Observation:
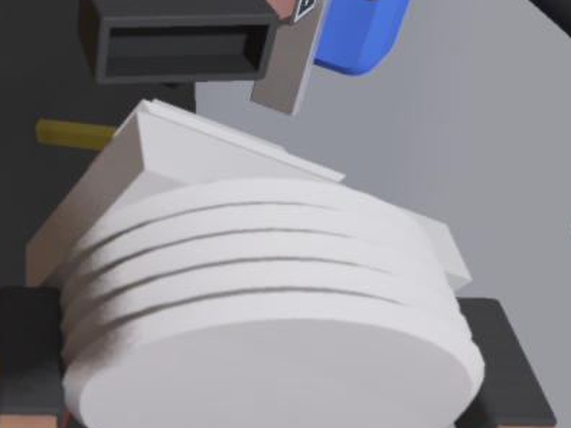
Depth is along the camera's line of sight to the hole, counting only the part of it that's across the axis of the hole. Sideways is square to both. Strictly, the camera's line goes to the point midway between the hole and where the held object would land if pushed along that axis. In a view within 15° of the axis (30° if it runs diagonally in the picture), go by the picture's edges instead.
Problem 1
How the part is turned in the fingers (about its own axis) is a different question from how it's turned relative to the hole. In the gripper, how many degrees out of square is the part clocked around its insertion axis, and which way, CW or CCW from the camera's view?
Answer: 23° CW

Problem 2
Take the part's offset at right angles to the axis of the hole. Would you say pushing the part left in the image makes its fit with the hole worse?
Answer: Yes

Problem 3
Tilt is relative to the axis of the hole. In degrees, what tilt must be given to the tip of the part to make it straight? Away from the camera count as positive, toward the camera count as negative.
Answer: +7°

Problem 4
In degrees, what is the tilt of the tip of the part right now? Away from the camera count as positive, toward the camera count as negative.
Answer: -7°

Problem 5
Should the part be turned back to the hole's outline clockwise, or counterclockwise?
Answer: counterclockwise

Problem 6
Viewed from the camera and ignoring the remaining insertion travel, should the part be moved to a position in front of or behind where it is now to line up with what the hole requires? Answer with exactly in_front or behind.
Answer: in_front

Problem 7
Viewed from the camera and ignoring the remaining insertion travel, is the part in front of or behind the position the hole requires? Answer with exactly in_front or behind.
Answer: behind

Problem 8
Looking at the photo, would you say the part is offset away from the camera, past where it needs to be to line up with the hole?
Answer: Yes

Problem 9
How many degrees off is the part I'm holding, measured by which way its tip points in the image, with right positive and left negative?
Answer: 11°
